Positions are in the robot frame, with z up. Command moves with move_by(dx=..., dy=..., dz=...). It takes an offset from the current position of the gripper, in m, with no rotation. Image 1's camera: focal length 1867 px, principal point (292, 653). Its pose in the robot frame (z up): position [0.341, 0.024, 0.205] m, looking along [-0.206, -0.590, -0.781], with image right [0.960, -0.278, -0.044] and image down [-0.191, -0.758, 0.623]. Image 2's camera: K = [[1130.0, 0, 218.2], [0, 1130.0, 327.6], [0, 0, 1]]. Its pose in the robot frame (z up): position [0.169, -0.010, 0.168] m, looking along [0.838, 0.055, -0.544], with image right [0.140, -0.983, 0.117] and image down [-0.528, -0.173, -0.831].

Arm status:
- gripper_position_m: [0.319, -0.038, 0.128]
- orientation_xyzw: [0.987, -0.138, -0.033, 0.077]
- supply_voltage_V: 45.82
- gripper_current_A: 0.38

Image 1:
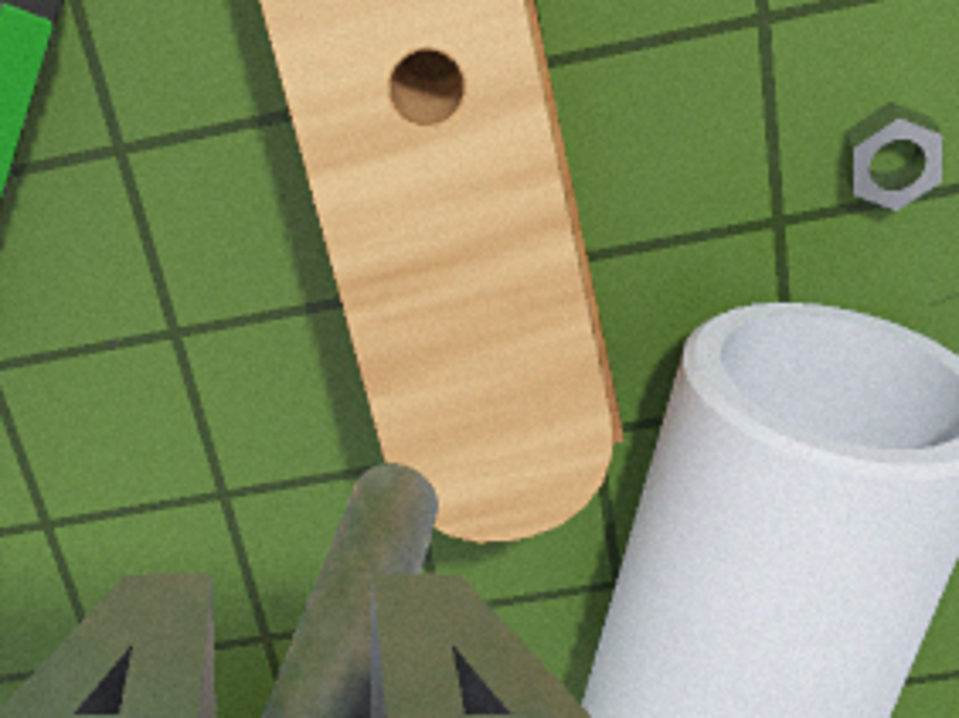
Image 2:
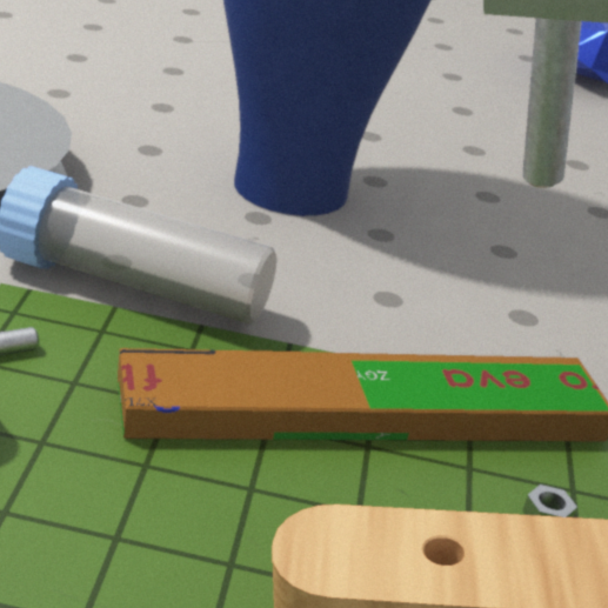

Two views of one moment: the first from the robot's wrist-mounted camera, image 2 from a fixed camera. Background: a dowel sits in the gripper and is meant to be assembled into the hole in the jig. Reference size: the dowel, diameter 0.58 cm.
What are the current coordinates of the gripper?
[0.319, -0.038, 0.128]
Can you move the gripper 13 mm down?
move_by(dx=0.000, dy=0.000, dz=-0.013)
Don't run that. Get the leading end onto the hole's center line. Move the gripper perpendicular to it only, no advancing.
move_by(dx=0.002, dy=0.010, dz=-0.002)
